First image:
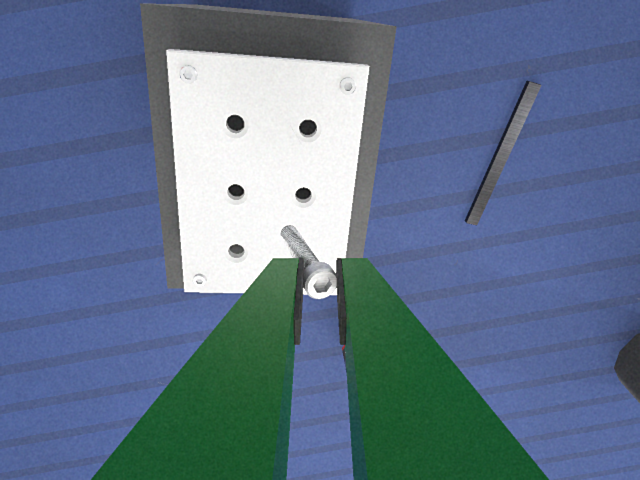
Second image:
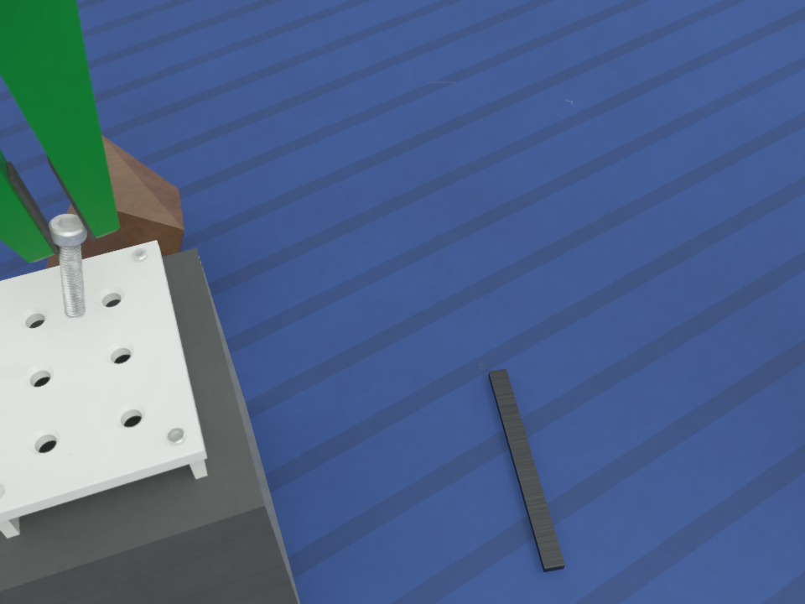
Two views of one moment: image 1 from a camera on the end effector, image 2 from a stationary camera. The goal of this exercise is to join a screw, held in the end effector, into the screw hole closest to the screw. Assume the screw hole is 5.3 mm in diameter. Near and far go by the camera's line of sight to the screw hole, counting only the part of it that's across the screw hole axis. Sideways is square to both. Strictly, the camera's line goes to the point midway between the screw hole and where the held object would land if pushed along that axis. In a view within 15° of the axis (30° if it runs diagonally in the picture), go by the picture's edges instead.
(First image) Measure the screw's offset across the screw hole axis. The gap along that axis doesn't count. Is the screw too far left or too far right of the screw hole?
left
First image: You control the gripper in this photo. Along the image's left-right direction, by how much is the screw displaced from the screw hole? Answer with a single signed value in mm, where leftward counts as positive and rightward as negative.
+5 mm
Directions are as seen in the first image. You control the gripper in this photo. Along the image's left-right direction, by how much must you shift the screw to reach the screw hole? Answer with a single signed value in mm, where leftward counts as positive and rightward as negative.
-5 mm
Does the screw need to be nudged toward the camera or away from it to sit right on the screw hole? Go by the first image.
Toward it
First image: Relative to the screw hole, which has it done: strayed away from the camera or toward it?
away
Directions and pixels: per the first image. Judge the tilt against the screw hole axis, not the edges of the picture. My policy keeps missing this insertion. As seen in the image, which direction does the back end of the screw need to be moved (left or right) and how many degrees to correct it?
Left, 15 degrees
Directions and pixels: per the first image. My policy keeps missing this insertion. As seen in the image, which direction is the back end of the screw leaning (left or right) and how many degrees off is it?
Right, 15 degrees
